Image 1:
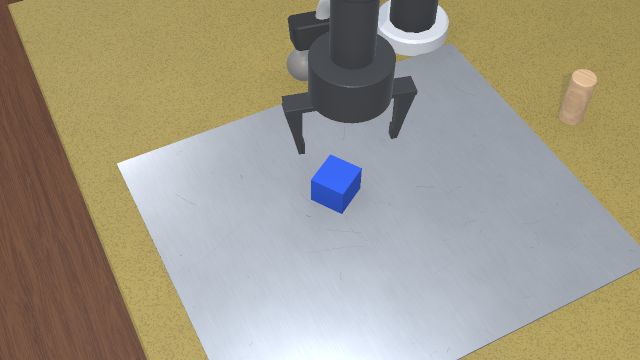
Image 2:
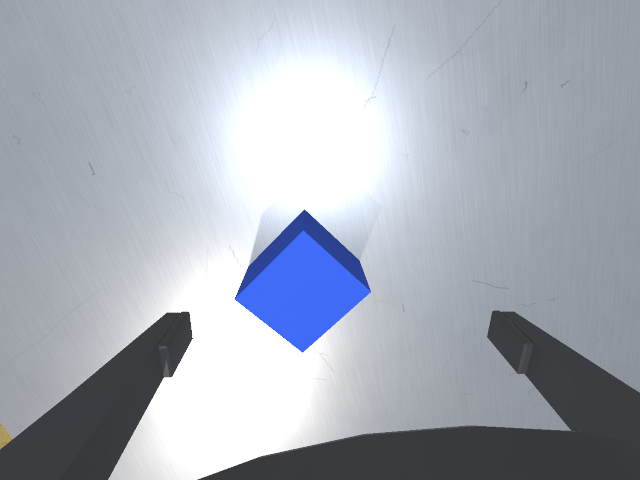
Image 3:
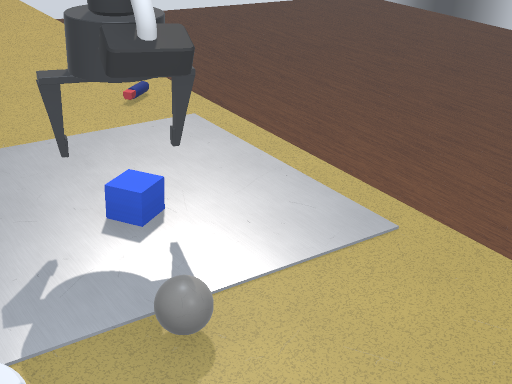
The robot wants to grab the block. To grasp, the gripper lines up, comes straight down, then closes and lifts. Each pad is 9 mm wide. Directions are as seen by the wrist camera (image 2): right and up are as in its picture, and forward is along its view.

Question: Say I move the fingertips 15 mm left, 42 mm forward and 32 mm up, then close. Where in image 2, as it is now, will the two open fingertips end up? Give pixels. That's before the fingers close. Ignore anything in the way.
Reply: [194, 222] and [403, 224]

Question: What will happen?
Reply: A finger catches its edge, and pushes it aside.

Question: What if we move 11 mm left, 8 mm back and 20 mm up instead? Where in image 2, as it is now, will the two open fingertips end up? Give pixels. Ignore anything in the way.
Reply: [138, 258] and [463, 258]
